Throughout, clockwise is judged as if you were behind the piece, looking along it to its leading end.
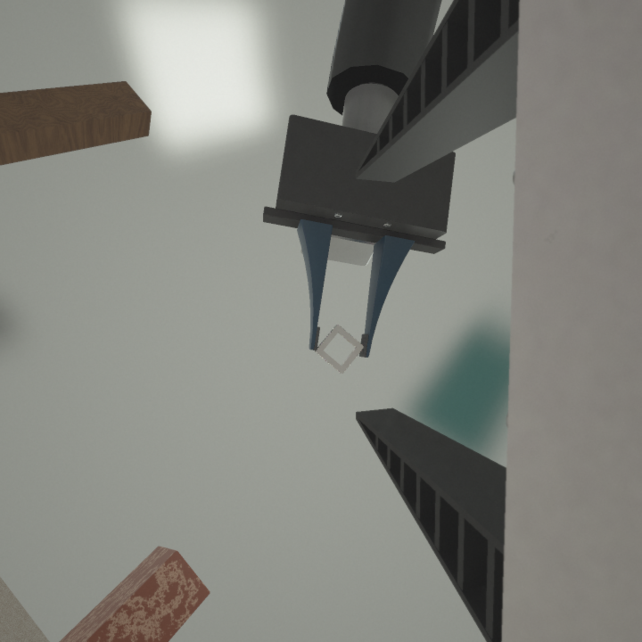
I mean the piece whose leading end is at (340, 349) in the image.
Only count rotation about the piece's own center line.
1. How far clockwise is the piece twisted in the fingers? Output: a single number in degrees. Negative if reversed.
-32

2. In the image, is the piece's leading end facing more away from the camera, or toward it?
Toward
